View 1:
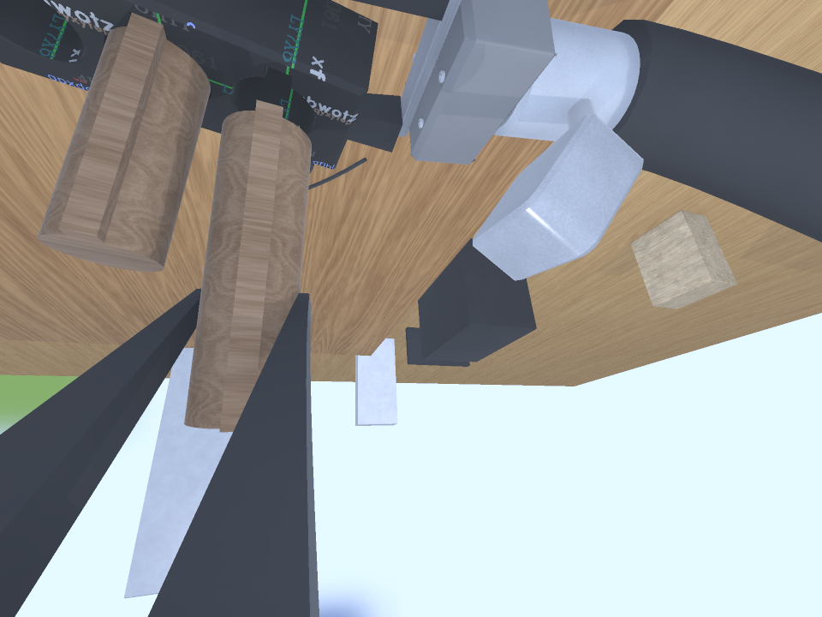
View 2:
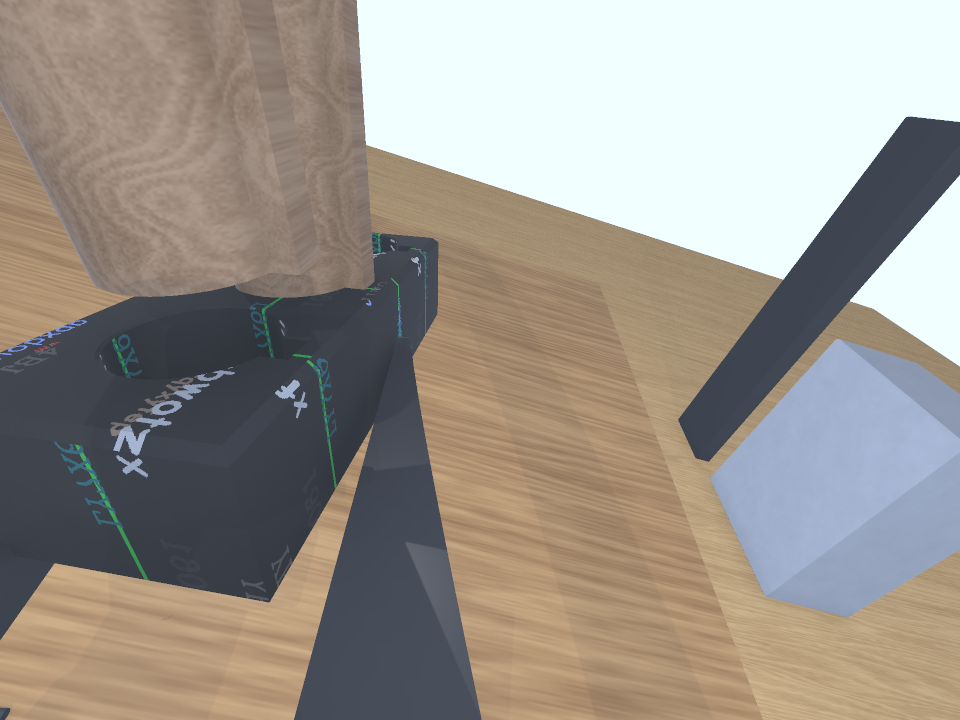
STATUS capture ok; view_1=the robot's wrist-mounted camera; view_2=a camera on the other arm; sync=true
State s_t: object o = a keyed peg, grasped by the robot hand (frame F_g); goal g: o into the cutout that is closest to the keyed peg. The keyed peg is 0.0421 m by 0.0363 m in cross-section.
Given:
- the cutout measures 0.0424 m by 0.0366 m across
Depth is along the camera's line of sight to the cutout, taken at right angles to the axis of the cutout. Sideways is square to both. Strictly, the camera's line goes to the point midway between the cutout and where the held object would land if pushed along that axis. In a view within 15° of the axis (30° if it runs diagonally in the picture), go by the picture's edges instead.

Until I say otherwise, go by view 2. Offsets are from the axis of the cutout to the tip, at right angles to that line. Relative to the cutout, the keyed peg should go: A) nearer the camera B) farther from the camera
B
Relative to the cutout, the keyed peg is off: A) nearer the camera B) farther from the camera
A
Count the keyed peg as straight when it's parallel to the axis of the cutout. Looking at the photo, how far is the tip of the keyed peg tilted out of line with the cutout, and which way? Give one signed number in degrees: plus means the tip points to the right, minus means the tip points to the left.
4°
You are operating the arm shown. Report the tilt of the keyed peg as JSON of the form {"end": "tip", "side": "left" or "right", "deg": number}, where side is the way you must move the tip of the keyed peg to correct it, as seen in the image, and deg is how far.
{"end": "tip", "side": "left", "deg": 4}
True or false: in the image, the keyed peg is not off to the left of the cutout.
True
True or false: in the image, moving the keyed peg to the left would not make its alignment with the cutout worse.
True
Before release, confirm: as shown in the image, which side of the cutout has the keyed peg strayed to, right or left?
Right
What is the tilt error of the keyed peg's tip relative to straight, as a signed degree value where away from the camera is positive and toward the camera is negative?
+3°
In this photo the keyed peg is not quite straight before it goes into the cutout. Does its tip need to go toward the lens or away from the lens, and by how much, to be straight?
Toward the lens, 3°
